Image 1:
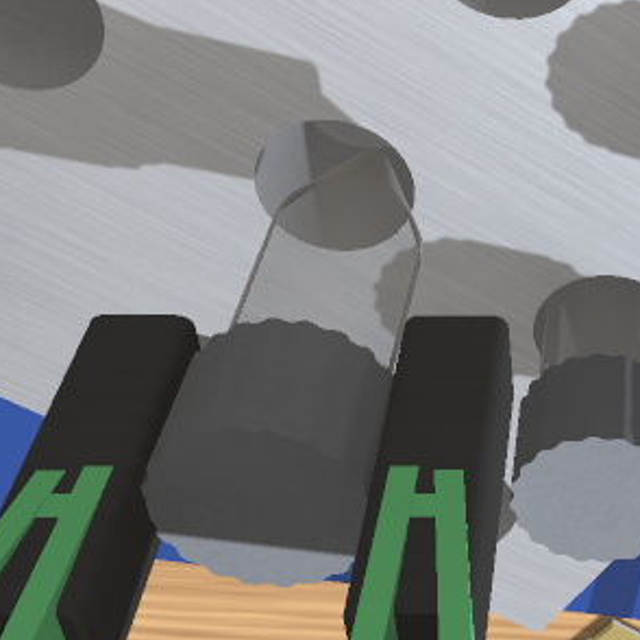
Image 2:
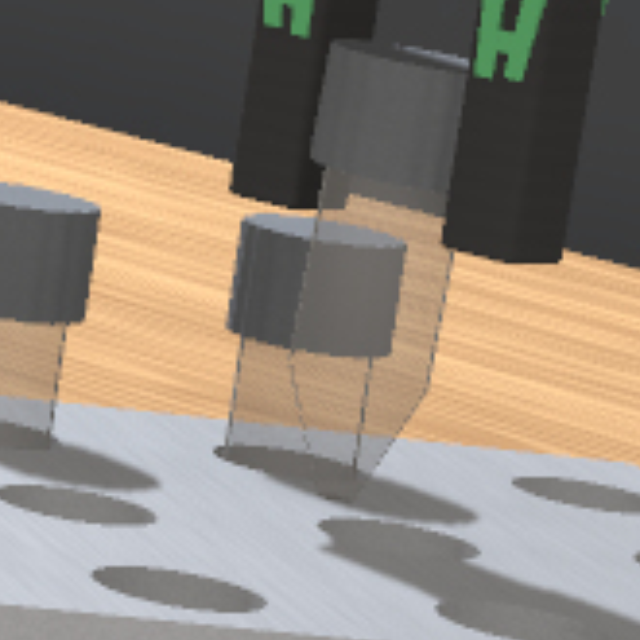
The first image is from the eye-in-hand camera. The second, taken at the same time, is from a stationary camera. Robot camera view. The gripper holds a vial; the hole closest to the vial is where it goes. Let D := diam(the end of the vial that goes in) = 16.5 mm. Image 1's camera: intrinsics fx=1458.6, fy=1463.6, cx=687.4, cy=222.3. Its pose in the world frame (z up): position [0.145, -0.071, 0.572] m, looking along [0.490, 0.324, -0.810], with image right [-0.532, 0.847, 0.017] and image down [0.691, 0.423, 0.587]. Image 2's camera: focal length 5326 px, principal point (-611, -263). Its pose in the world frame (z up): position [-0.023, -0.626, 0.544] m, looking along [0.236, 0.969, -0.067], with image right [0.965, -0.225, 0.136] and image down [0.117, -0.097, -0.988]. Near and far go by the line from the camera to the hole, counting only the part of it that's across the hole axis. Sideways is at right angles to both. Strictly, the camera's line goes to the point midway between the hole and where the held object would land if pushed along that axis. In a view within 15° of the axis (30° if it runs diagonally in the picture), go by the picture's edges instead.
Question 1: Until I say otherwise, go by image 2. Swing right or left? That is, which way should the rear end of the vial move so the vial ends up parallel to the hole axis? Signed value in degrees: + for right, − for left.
-2.1

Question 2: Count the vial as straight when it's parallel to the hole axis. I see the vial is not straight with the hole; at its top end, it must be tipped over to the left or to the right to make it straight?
It must be tipped to the left.
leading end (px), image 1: (372, 164)
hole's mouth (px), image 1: (335, 187)
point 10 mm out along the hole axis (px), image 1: (319, 236)
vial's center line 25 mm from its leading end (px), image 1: (327, 302)
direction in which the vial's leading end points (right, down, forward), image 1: [0.01, -0.60, 0.80]
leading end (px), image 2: (334, 498)
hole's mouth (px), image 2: (398, 538)
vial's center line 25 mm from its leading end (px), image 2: (374, 292)
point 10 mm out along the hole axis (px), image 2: (411, 455)
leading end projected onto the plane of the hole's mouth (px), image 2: (330, 529)
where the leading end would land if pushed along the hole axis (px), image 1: (377, 147)
